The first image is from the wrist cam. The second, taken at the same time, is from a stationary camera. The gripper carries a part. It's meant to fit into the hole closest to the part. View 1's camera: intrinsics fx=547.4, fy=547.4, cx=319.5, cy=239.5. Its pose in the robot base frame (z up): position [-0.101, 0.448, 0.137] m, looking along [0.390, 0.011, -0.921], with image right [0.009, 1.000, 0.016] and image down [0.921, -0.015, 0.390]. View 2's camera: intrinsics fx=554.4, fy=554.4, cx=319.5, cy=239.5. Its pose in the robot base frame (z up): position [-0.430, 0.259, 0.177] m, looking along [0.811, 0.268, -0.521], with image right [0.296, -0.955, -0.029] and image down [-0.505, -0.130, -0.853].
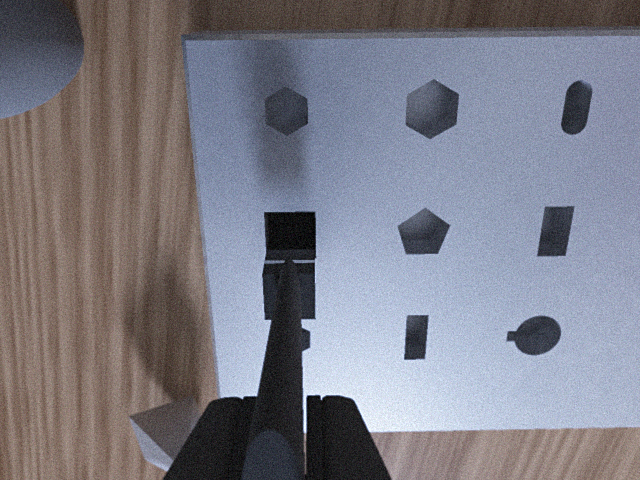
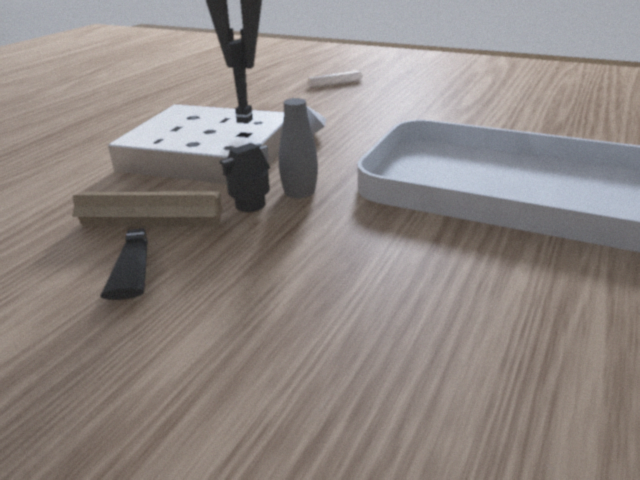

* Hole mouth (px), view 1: (290, 235)
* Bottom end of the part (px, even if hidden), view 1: (291, 270)
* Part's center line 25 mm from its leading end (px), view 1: (286, 334)
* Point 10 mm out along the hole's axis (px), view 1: (288, 254)
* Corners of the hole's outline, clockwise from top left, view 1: (263, 212), (315, 211), (316, 258), (266, 259)
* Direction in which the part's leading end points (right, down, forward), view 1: [-0.02, -0.39, 0.92]
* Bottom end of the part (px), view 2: (244, 121)
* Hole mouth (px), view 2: (244, 134)
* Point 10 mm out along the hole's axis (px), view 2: (243, 122)
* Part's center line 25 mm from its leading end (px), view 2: (241, 89)
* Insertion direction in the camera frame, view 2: [0.03, 0.85, 0.52]
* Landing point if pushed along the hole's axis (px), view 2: (246, 132)
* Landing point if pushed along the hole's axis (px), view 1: (292, 252)
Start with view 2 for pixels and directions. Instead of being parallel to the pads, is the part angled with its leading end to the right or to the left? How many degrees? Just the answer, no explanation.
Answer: 0 degrees
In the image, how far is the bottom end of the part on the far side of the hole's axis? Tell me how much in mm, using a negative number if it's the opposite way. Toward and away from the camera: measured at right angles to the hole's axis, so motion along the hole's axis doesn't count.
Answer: 4
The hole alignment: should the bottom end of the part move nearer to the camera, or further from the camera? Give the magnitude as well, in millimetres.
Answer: 4 mm nearer
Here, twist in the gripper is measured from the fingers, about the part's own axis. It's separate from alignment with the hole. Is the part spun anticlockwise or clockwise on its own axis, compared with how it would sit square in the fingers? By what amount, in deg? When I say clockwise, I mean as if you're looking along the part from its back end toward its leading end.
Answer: 0 degrees
